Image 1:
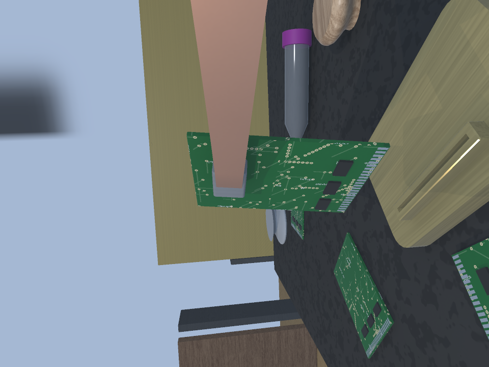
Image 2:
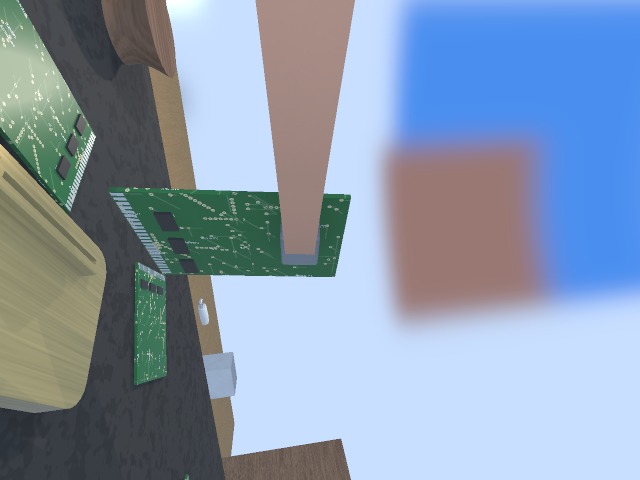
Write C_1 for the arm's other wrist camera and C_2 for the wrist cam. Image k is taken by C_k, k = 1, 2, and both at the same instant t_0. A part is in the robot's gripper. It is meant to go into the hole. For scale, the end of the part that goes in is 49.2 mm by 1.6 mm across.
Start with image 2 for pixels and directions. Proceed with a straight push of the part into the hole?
Not yet. Swing the part's tail end 6 degrees up in the image and 4 degrees away from the camera, pivoting on its leading end. Roll it 2 degrees counterclockwise, as seen from its tail end. Move the part 6 mm up in the image and 3 mm towards the camera. Then push it straight in.
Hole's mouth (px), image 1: (427, 179)
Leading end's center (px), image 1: (363, 183)
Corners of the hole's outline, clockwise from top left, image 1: (465, 133), (469, 138), (399, 212), (397, 208)
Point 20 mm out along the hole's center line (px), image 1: (379, 182)
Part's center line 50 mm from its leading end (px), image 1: (241, 177)
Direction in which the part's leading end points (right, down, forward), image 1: [1.00, 0.05, 0.05]
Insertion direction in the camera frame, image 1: [0.99, -0.05, 0.12]
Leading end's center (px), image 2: (140, 238)
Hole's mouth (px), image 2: (58, 226)
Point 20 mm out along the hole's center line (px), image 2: (123, 221)
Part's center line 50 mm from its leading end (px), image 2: (287, 241)
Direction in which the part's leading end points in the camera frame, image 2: [-1.00, -0.02, -0.06]
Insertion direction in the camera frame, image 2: [-0.99, 0.09, -0.13]
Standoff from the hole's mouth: 24 mm
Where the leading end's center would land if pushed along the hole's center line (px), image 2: (65, 244)
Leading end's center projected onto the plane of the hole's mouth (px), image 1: (416, 180)

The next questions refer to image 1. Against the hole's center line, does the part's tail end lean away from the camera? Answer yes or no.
Yes

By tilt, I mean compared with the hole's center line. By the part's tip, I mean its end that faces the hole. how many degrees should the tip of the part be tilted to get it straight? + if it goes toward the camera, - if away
-4°
